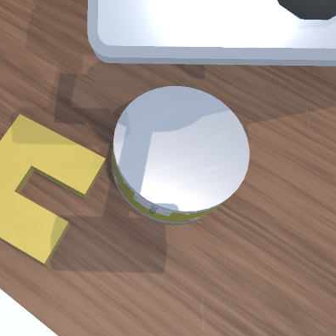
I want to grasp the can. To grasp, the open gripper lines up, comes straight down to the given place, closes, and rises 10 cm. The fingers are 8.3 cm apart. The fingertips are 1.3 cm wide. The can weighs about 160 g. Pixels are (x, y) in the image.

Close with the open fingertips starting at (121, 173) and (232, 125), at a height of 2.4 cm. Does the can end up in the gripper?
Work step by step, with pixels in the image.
Way in: a finger hits the can at (116, 159).
Answer: No
